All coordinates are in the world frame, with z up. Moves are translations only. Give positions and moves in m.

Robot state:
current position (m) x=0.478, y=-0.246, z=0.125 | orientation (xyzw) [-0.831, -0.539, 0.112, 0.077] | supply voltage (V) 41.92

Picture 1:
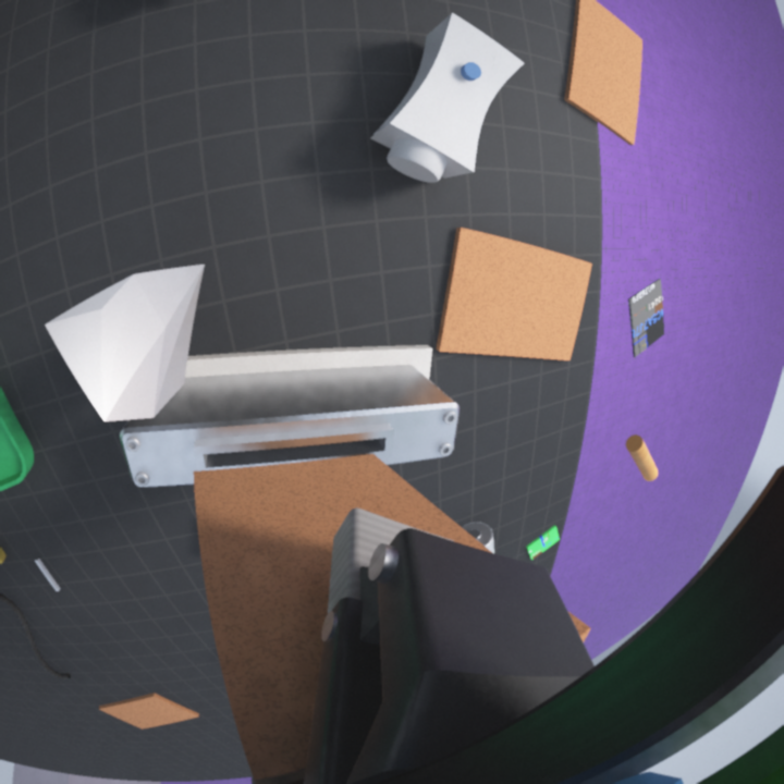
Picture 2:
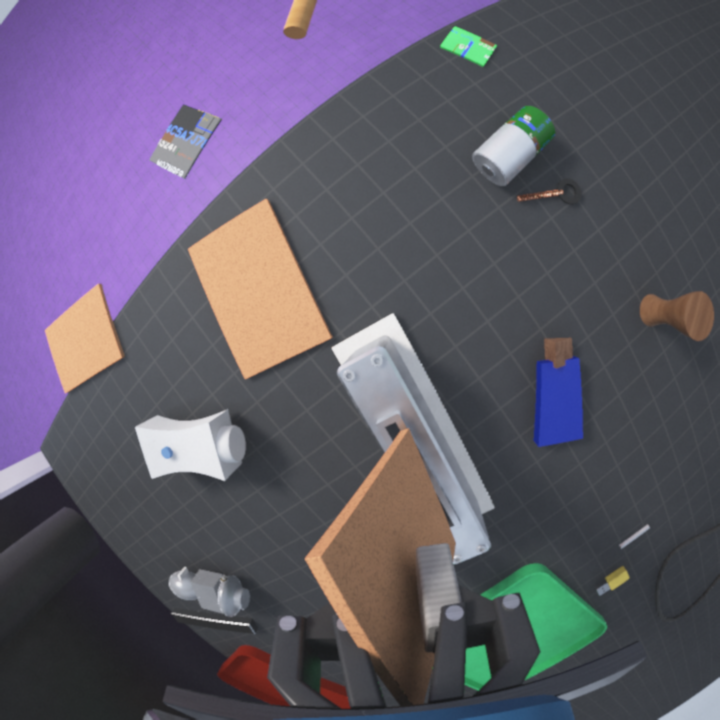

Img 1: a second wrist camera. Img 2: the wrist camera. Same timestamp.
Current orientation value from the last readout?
[-0.831, -0.539, 0.112, 0.077]
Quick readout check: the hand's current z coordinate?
0.125
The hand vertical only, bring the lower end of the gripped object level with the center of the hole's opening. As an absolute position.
x=0.478, y=-0.246, z=0.119
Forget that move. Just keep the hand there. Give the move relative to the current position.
x=0.000, y=0.000, z=0.000
